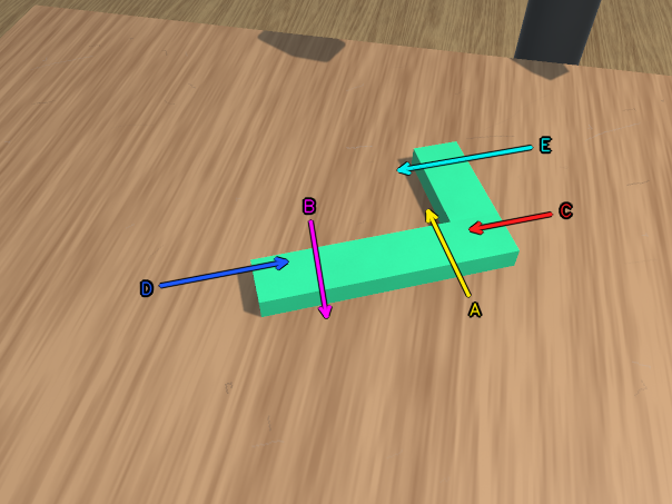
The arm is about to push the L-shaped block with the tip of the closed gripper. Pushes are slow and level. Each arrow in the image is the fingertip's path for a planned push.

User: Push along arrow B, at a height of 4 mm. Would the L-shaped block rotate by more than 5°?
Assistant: Yes.
